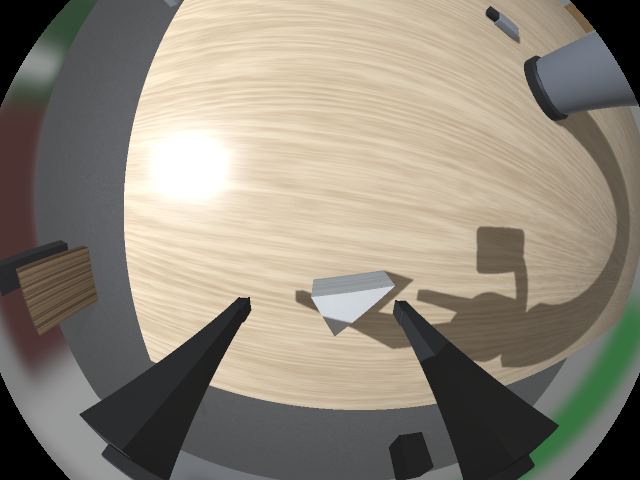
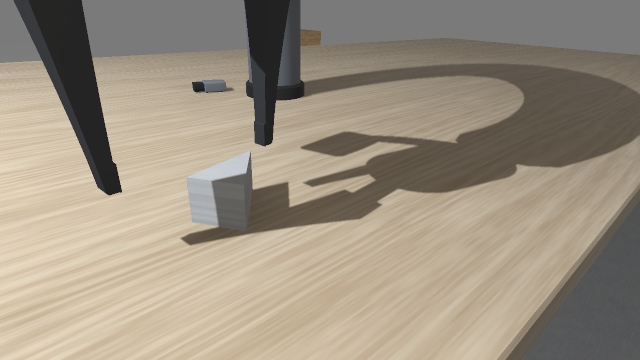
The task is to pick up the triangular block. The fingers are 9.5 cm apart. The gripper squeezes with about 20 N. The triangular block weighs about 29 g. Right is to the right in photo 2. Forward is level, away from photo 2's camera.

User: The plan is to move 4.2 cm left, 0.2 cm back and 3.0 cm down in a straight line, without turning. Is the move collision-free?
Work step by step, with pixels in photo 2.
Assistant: Path of the gripper's tip: [199, 163] to [136, 206]
Height above the table: 3.9 cm to 1.0 cm
After 1.3 cm, a finger hits the triangular block at [249, 156].
Answer: No
